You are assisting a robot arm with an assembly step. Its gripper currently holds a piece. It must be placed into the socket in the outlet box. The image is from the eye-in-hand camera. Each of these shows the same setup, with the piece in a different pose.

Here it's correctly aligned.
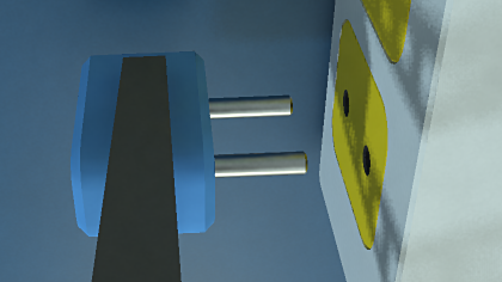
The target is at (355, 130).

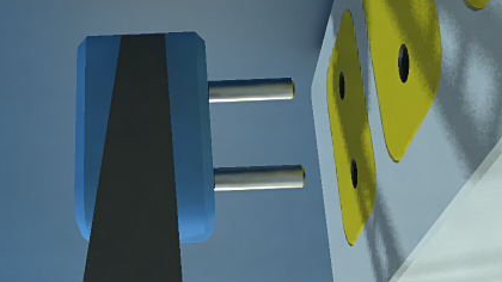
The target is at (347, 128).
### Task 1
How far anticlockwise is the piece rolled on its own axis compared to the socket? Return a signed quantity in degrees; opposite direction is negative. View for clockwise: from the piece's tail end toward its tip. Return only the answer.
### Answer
0
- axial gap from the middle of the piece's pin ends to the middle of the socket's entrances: 9.5 mm

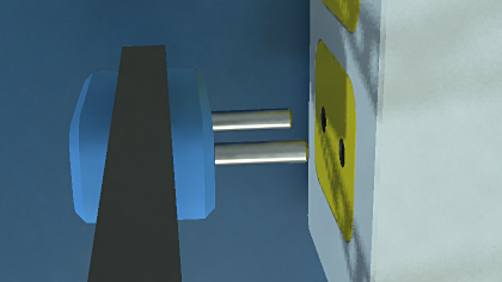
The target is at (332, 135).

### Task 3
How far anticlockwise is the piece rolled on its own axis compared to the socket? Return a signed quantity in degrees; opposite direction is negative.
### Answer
+1
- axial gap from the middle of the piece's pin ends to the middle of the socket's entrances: 7.5 mm

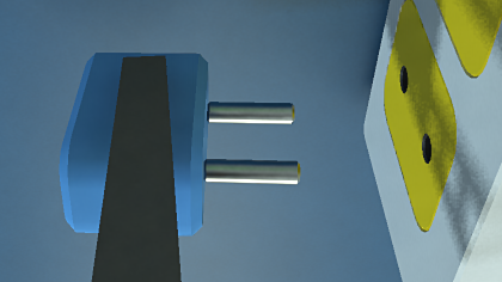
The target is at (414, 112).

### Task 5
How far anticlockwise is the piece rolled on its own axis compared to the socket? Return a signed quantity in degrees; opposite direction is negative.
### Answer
+11
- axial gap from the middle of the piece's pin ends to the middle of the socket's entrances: 23.9 mm

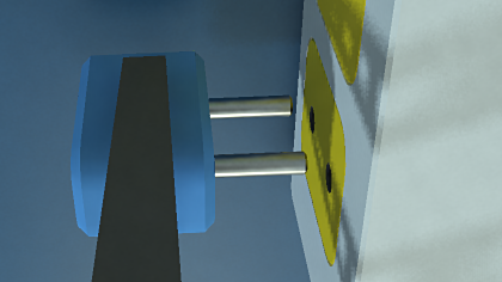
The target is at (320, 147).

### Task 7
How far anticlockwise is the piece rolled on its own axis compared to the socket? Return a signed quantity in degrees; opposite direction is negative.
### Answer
0
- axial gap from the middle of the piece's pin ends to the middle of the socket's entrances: 4.4 mm

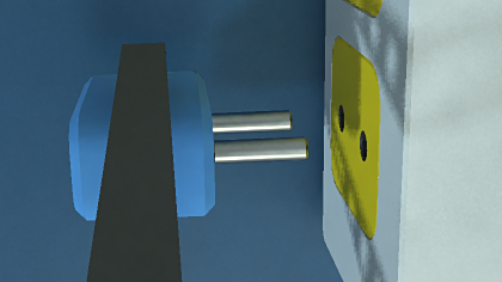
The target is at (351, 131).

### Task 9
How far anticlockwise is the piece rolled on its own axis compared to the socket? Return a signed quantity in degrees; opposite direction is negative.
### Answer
0
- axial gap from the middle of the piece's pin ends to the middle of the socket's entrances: 10.4 mm

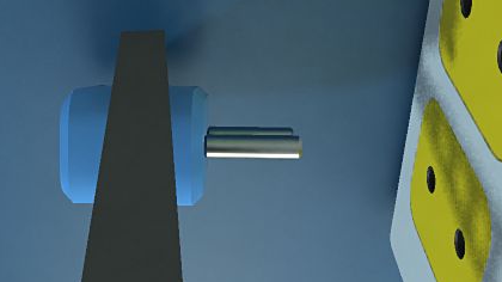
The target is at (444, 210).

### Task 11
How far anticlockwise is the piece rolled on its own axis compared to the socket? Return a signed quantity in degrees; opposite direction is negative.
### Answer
+31
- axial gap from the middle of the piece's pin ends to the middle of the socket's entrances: 29.0 mm

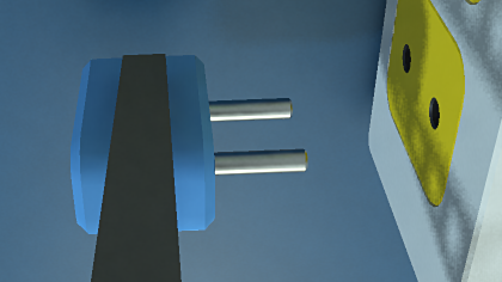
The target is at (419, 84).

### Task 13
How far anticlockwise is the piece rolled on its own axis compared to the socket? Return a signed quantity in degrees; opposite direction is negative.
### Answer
+4
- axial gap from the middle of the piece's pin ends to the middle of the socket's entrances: 22.1 mm
